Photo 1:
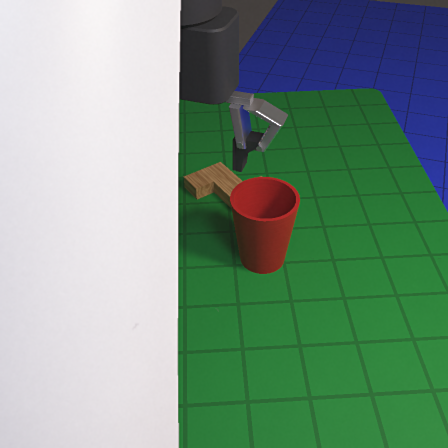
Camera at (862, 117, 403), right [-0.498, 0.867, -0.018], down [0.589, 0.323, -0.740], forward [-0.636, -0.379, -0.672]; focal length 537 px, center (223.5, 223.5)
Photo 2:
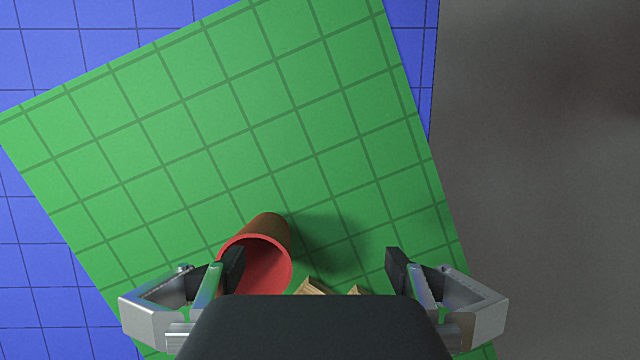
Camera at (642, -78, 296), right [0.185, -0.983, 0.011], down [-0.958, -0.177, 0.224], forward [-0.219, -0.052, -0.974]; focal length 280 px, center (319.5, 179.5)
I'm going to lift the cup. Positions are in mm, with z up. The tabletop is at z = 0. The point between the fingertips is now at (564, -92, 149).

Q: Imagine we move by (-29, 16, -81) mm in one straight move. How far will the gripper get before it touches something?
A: About 74 mm
